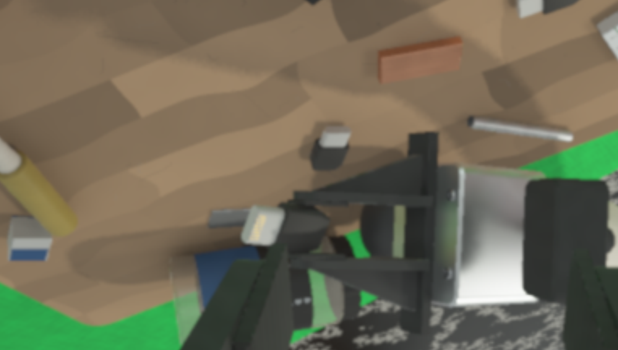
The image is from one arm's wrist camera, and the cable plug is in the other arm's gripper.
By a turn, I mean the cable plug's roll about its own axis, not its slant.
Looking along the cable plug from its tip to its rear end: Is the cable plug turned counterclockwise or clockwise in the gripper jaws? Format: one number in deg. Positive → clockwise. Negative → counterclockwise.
25.6
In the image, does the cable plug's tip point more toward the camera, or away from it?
toward
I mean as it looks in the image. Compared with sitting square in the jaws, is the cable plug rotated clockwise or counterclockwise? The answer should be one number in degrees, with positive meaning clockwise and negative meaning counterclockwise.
25.6
